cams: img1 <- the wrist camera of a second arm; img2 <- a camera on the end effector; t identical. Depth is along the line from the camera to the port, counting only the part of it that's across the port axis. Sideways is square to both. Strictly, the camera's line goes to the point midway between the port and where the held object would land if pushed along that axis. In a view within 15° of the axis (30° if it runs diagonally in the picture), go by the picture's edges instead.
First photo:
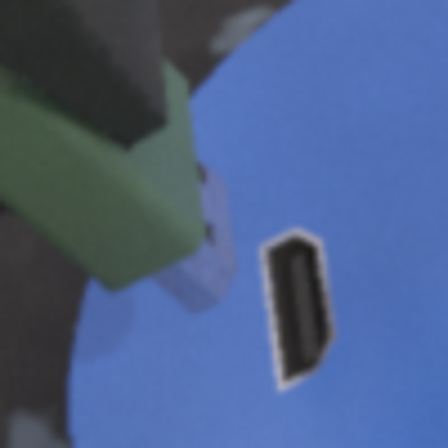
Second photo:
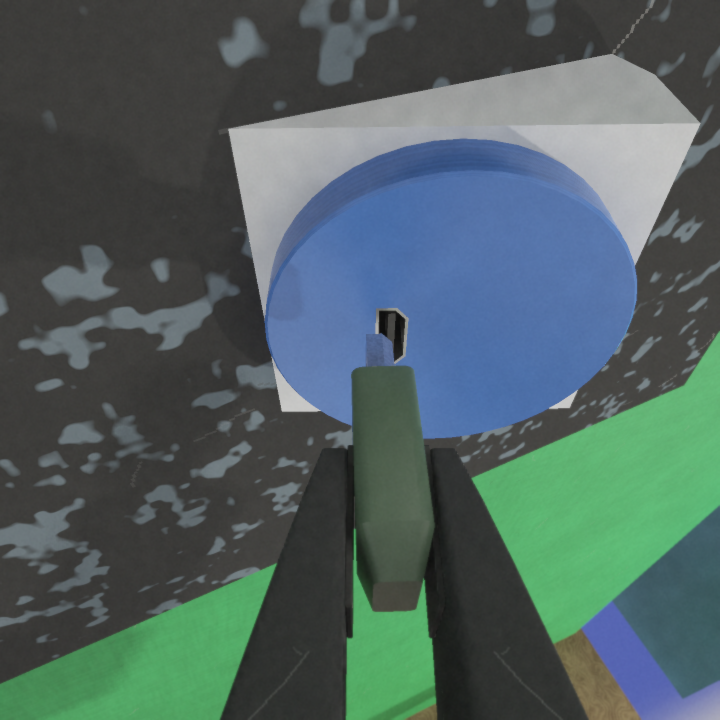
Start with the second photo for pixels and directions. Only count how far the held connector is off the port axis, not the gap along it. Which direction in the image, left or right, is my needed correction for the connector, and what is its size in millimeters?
Right, 2.6 mm
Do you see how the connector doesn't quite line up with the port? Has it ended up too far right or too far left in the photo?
It's ended up too far left.
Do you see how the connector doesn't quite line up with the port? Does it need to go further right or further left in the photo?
It needs to go further right.
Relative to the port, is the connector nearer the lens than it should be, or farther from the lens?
Nearer
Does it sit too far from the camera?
No.
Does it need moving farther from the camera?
Yes.
